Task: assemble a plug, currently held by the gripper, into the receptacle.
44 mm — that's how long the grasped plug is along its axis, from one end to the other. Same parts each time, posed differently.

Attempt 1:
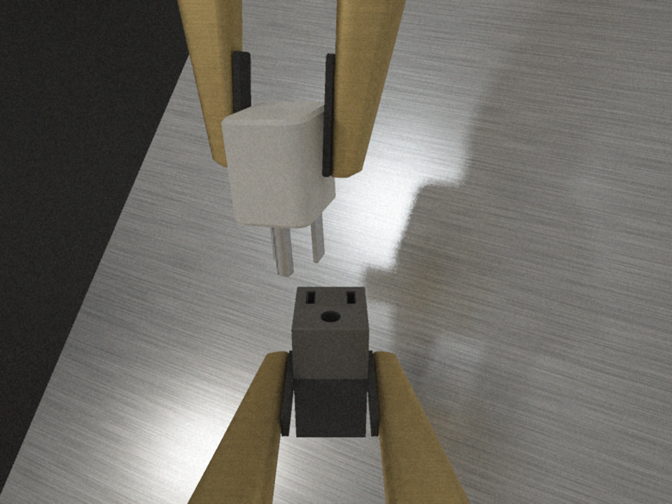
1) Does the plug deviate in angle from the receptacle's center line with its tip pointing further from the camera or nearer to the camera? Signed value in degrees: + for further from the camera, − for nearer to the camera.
-1.2
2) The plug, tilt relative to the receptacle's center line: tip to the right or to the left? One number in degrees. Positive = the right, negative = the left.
3.0
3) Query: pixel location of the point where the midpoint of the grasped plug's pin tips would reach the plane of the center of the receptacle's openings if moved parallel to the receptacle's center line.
x=294, y=306
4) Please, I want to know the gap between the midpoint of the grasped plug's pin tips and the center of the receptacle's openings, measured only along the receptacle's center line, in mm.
14.5 mm

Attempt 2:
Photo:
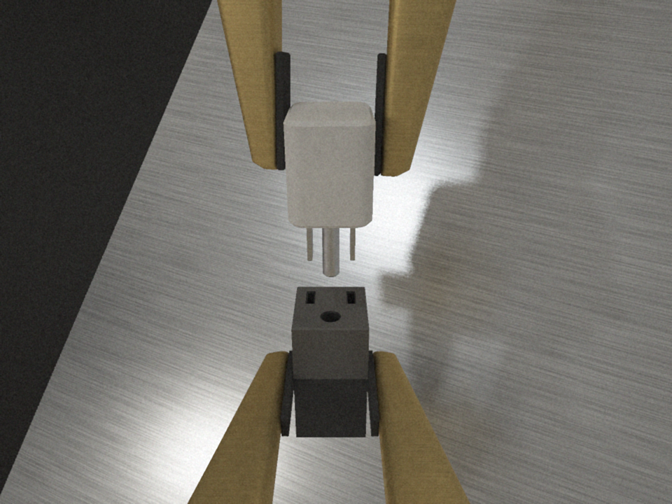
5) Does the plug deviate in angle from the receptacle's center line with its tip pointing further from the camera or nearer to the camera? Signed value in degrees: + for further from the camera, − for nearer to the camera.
0.1
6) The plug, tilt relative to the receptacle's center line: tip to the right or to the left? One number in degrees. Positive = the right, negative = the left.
0.2
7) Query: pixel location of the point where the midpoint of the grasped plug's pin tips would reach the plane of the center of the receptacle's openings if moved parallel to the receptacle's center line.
x=331, y=306
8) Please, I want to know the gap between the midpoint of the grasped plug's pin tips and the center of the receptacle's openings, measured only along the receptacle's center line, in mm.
14.4 mm
